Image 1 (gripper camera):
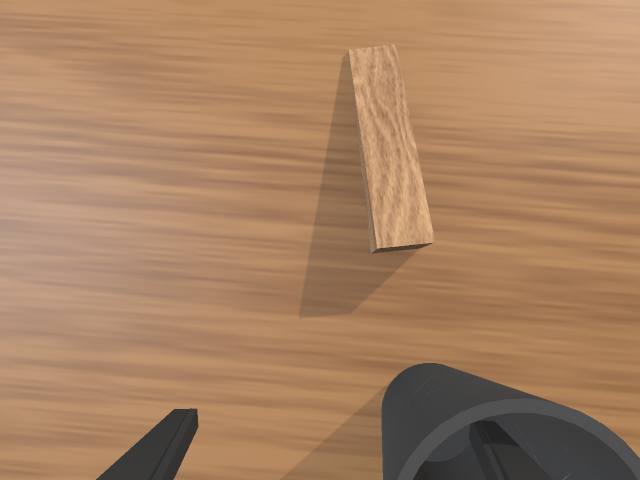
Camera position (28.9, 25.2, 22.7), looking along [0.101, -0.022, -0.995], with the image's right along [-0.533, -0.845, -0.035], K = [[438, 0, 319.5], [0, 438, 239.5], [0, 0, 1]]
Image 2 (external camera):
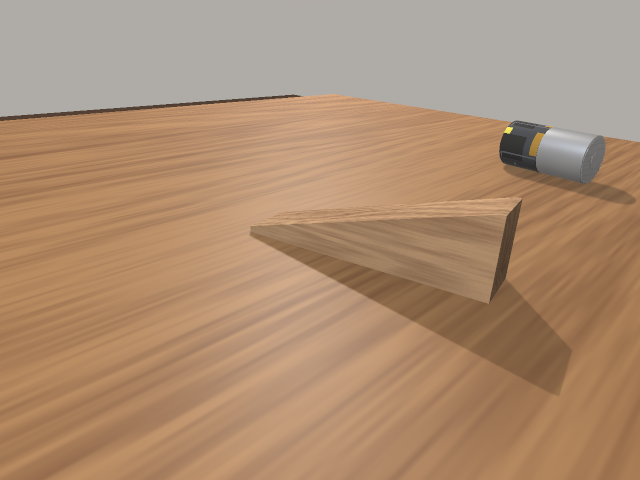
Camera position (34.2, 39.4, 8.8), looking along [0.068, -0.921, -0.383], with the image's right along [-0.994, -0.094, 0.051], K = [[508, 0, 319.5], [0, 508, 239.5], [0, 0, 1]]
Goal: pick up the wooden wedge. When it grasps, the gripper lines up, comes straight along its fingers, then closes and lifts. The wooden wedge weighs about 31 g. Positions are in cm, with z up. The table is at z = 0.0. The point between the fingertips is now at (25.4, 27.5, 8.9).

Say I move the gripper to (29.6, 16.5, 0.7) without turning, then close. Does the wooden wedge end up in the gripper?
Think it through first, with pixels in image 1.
Open fingertips: (391, 178) and (555, 181)
Their height above the table: 0.7 cm
Way in: a finger hits the wooden wedge at (395, 190).
Answer: No
